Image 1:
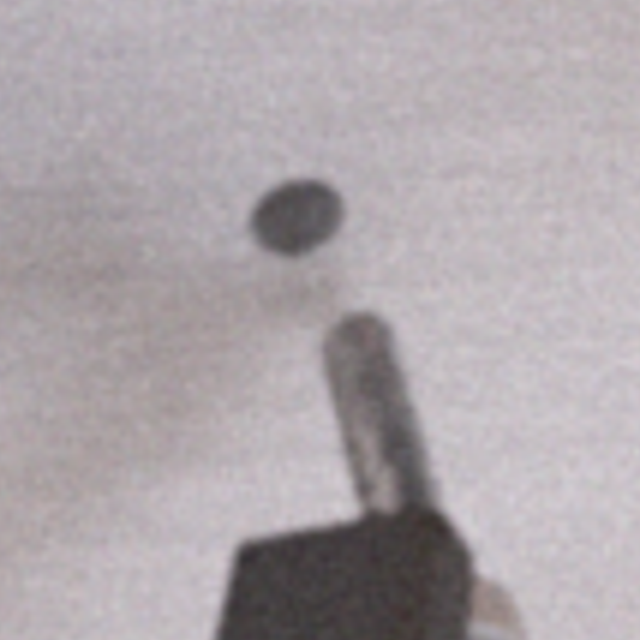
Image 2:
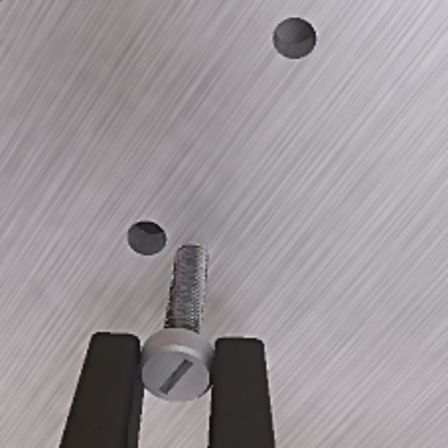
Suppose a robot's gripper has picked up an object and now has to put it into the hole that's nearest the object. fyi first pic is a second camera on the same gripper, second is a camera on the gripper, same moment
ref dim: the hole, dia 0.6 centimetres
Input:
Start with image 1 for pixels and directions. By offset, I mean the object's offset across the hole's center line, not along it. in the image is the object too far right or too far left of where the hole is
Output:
too far right
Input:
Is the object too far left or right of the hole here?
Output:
right
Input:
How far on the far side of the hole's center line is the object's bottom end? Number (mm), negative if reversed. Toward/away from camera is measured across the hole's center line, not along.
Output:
7
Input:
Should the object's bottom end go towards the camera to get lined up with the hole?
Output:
Yes
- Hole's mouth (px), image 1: x=297, y=218
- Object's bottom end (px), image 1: x=357, y=338
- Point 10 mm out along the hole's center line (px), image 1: x=337, y=325
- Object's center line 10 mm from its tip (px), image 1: x=388, y=456
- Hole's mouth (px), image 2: x=146, y=238
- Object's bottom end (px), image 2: x=192, y=255
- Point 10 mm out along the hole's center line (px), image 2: x=138, y=272
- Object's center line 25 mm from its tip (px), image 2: x=177, y=365
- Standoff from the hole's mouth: 4 mm
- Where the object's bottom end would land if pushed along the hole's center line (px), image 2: x=194, y=242
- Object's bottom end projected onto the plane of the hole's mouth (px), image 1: x=340, y=295
